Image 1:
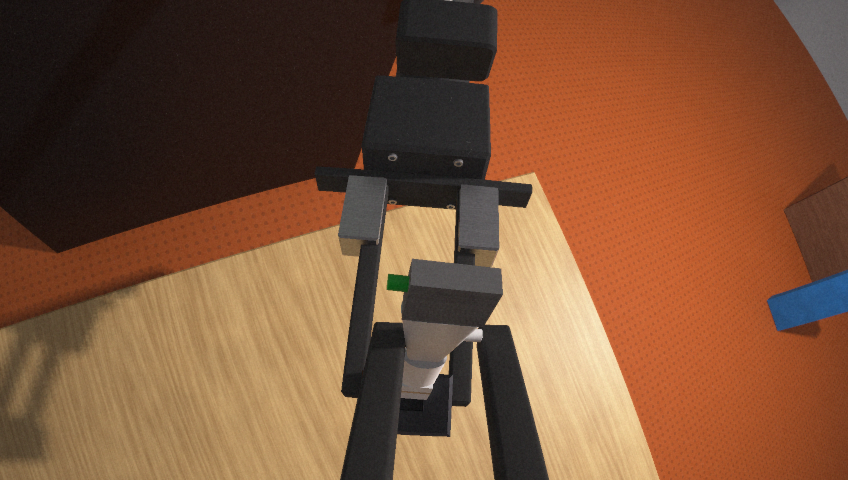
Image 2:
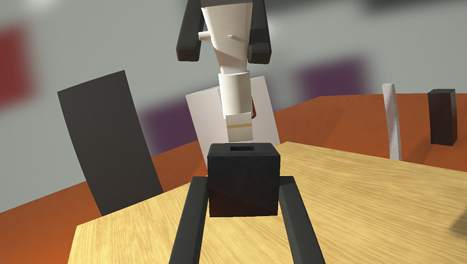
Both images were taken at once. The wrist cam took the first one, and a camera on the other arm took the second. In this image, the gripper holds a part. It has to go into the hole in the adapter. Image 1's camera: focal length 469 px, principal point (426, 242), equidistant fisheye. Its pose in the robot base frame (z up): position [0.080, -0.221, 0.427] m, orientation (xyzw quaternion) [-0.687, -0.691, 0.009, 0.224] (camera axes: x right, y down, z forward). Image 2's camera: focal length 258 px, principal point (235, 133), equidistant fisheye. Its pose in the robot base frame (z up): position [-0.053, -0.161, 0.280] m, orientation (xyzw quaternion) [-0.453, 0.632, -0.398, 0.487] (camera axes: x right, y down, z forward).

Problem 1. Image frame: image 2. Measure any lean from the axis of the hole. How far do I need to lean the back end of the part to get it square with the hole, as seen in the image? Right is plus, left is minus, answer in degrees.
5°
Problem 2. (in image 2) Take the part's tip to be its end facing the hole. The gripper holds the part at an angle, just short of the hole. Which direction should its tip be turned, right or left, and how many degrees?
Left, 5 degrees
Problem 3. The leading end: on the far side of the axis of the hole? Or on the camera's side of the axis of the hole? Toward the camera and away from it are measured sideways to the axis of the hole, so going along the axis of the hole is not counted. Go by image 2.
camera's side
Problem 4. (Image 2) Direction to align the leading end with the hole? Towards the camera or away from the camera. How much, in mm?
away, 4.1 mm
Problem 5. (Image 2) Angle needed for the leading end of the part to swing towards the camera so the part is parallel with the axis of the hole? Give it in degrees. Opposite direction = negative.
18
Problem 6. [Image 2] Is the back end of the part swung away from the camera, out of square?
No
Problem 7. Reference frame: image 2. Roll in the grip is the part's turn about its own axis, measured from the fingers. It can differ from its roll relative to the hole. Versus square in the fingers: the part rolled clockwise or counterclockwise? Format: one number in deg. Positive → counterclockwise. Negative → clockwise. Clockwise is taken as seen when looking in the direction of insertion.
0
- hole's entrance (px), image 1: (406, 398)
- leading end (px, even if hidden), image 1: (411, 388)
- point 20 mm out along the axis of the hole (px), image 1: (407, 398)
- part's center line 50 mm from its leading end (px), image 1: (433, 335)
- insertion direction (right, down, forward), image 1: [-0.05, 0.32, 0.95]
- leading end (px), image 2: (240, 137)
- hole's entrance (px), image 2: (242, 148)
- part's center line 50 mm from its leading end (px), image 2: (230, 38)
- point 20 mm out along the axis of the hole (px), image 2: (242, 111)
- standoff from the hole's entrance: 6.8 mm
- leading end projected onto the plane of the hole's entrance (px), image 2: (240, 150)
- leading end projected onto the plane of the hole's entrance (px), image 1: (410, 388)
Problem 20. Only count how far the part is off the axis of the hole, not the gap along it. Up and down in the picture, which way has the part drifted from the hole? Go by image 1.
Up
